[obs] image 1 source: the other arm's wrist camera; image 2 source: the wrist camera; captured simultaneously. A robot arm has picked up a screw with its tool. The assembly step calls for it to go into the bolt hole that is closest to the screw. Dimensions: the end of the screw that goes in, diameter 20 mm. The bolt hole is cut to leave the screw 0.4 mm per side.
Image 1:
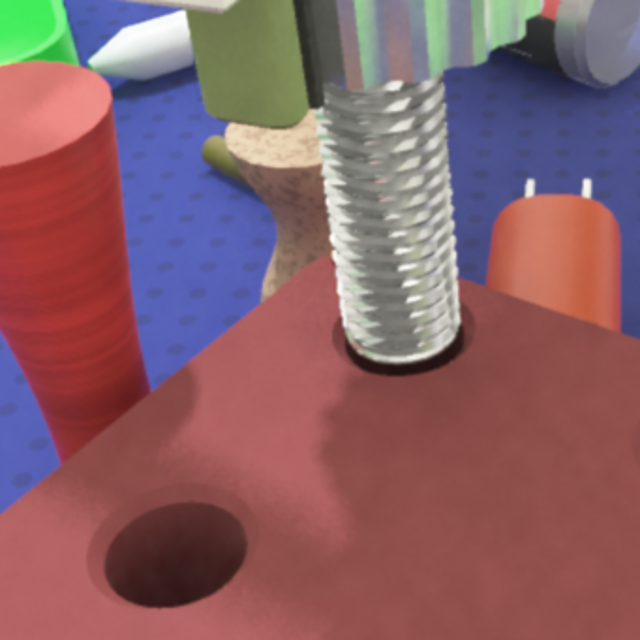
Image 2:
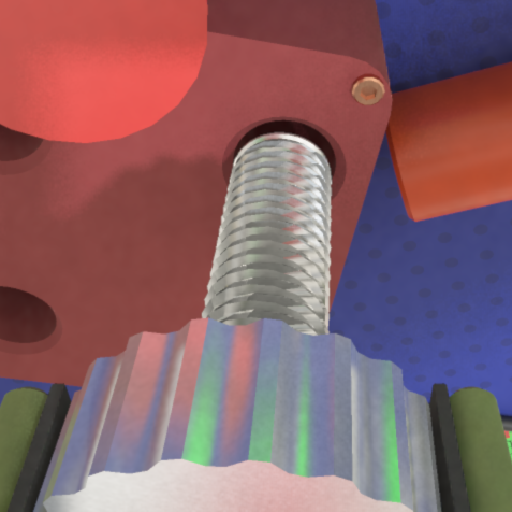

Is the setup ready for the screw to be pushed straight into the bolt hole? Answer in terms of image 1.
Yes. It's lined up and straight, so guide it straight in.
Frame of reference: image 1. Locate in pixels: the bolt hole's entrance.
(403, 330)
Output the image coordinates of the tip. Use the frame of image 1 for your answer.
(402, 329)
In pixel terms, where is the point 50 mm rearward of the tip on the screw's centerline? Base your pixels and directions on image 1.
(374, 54)
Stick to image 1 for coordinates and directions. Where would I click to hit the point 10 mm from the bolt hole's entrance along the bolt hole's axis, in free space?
(398, 281)
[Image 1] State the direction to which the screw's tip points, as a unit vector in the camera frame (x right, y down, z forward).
[0.04, 0.69, 0.72]
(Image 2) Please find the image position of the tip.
(282, 171)
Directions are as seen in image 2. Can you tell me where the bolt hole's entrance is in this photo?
(284, 169)
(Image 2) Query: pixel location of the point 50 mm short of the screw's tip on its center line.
(258, 385)
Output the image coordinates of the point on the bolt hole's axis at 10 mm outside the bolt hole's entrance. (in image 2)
(282, 201)
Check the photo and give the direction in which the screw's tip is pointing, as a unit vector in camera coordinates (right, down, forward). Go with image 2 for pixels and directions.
[0.04, -0.63, 0.77]
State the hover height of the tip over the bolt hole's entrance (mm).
0.5 mm
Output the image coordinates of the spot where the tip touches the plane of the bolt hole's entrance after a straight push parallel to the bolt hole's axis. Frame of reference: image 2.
(282, 169)
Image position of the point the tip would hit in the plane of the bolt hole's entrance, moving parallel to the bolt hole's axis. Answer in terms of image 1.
(402, 331)
